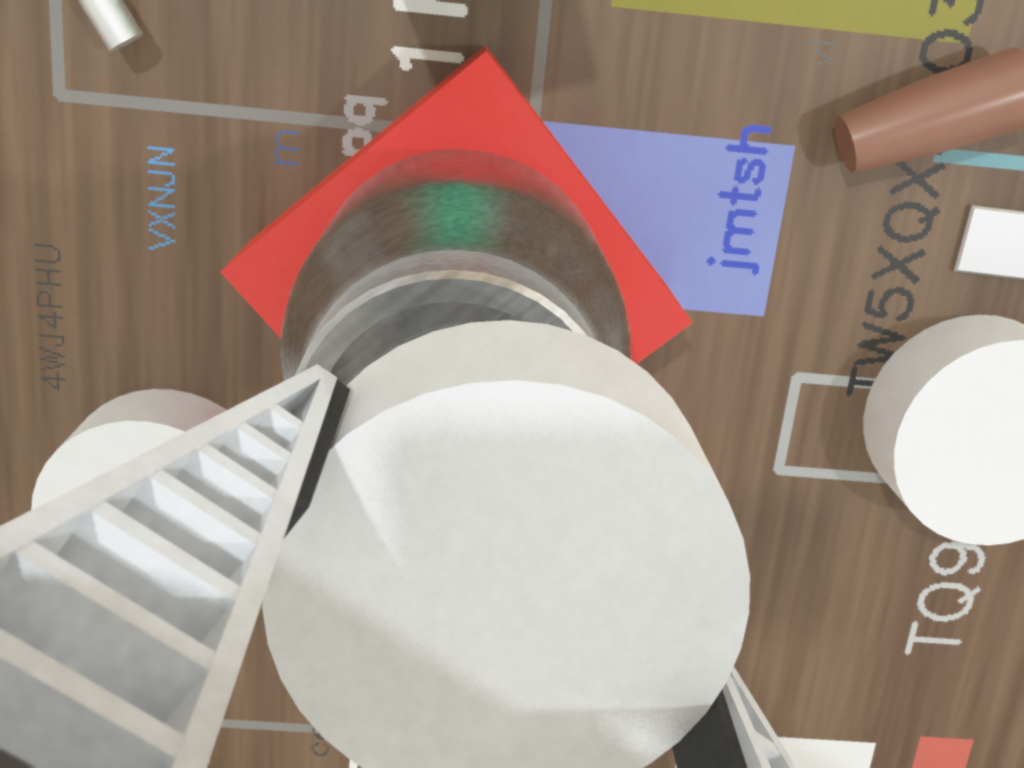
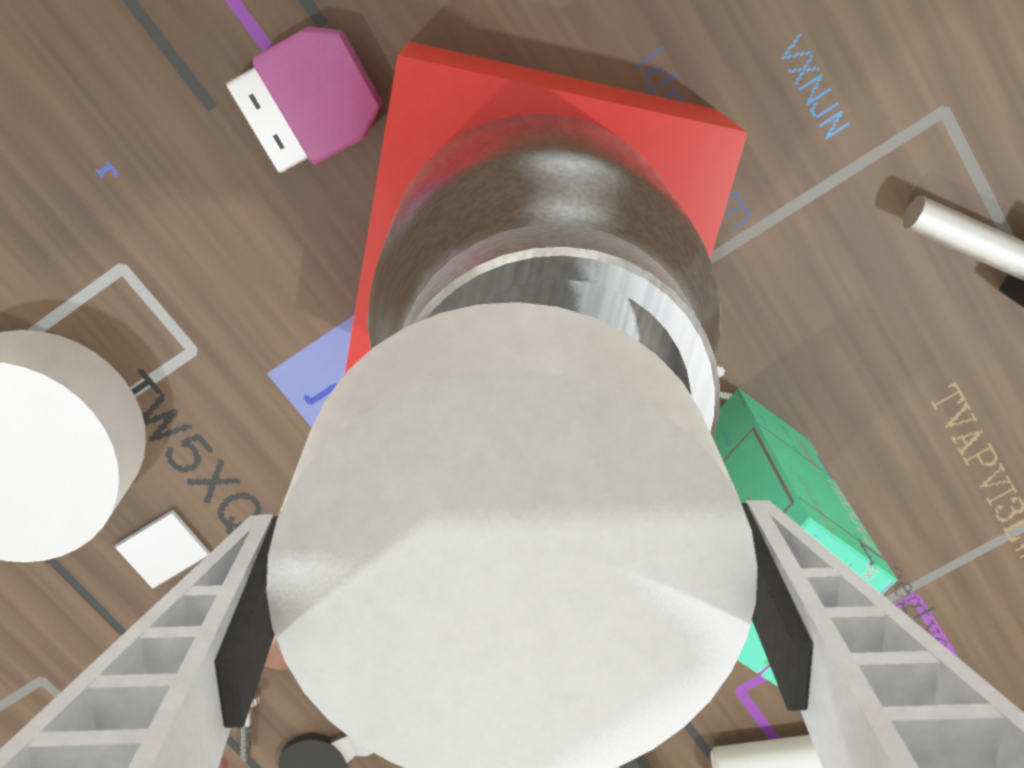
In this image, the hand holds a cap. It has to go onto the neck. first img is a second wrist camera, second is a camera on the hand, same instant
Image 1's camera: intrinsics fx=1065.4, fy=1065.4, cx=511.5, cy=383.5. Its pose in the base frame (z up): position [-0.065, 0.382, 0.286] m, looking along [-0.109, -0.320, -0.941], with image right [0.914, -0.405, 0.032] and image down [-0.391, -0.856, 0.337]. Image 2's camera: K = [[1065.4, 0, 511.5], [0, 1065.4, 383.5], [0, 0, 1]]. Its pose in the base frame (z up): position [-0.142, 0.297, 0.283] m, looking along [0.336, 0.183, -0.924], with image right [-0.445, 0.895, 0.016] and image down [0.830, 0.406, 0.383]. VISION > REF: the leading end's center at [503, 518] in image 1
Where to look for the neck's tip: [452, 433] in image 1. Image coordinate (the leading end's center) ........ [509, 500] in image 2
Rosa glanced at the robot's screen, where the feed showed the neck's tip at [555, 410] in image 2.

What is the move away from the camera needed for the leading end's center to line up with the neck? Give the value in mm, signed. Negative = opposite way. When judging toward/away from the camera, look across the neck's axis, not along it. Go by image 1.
-2
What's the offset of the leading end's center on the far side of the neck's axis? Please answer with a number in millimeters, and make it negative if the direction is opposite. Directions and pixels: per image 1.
2
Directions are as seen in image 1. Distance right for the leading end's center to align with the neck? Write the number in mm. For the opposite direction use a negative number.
-7
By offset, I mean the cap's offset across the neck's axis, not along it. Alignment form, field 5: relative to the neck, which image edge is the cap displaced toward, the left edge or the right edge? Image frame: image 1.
Right edge
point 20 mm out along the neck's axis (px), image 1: [449, 494]
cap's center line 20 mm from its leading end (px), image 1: [507, 605]
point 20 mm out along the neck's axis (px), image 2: [563, 476]
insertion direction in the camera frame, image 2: [-0.02, -0.38, 0.92]
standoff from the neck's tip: 22 mm
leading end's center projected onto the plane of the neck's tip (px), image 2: [507, 425]
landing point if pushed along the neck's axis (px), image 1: [499, 448]
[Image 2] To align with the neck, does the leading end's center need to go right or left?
right
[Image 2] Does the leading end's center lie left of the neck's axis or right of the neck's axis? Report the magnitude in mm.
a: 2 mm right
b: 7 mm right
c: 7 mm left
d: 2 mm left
c
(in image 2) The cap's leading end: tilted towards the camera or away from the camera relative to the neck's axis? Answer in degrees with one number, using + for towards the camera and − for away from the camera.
0
